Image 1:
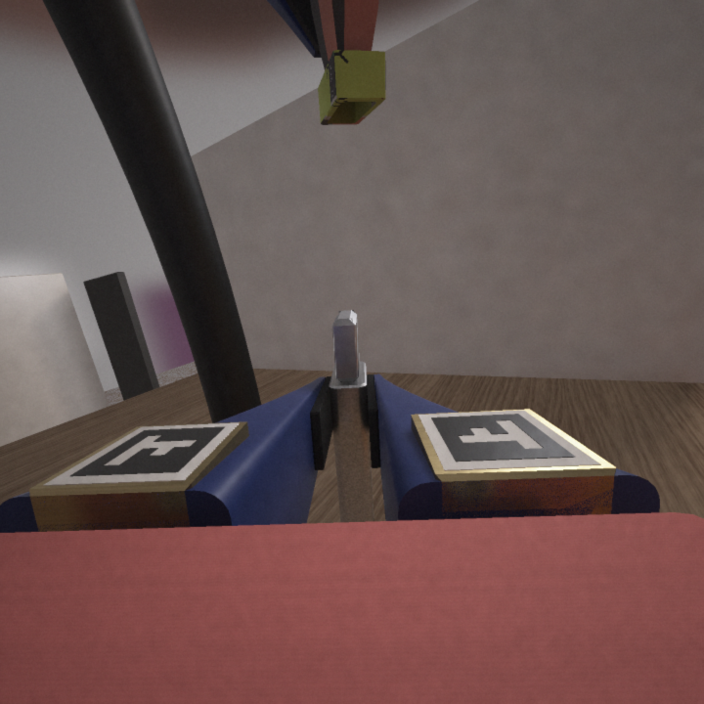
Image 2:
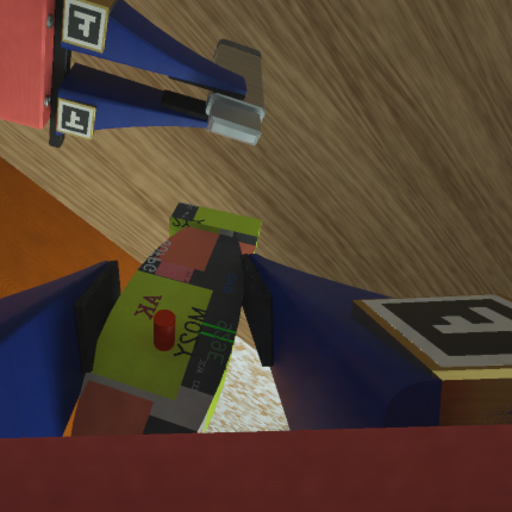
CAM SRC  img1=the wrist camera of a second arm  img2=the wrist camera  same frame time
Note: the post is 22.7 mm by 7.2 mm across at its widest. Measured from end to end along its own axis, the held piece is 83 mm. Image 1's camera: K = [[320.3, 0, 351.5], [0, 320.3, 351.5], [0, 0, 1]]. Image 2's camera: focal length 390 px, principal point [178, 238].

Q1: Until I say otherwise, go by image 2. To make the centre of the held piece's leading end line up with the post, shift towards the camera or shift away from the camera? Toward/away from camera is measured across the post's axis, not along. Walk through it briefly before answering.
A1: Image 2: leading end at [217, 224], post at [233, 133]
Image 1: leading end at [349, 114], post at [345, 314]
Let g be the gap along the axis, d the offset away from image 2's camera, and s the offset to the right in image 2
s ≈ -3.7 mm
In image 2 it looks 29.4 mm out along the axis: 0.46 g + 0.89 d + 0.02 s = 29.4
In image 1 it looks 54.7 mm out along the axis: 0.99 g + 0.03 d + 0.13 s = 54.7
Solving: g = 55.6 mm, d = 4.4 mm
Final answer: towards
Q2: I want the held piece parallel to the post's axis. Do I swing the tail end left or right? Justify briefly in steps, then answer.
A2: Leading end at [217, 224]
50 mm back along its center line: [168, 348]
If it were straight, that would be at [206, 360]
The difference has a component of 38.7 px left
At about 4.17 px/mm, that's 38.7 / 4.17 = 9.3 mm
Its tail end leans asin(9.3 / 50) = 11° that way, so its leading end points right
Final answer: right
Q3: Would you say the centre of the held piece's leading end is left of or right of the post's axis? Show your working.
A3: Leading end at [217, 224], post at [233, 133]
Gap along the axis ≈ 55.6 mm
Pushed straight on, it lands at [224, 141]
Its miss has a component of 8.7 px left
Scale that way ≈ 2.33 px/mm
Offset = 8.7 / 2.33 = 3.7 mm
Final answer: left
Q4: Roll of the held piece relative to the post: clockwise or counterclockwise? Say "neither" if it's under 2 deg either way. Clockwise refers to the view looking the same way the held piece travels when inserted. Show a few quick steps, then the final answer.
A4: Across its leading end, its midline runs from [177, 215] to [259, 234]
Matched to the post, that would run from [179, 208] to [256, 241]
So it's rolled about 14° counterclockwise
Final answer: counterclockwise
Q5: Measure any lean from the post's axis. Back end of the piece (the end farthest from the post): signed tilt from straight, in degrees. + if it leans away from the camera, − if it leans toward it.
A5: -3°
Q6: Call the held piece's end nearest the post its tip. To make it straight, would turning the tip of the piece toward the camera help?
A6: Yes
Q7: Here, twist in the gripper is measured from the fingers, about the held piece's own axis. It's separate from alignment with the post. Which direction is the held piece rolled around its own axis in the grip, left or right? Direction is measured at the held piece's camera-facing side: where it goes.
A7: right
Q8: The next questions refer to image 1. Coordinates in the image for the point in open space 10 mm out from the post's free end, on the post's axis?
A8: [343, 283]
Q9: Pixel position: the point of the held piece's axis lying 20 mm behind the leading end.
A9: [344, 16]
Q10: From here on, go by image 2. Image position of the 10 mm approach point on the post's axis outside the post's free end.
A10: [233, 145]
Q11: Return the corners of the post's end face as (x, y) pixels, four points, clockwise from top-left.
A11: [212, 120], [259, 135], [254, 145], [208, 131]
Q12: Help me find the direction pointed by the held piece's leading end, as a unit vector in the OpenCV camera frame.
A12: [0.31, -0.62, 0.72]
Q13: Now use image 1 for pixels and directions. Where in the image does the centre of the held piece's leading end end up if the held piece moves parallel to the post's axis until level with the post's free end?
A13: [360, 314]
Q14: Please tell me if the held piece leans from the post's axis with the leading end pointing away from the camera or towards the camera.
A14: away
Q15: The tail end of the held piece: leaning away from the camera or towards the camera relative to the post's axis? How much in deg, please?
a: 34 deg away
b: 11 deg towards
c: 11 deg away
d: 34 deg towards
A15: b
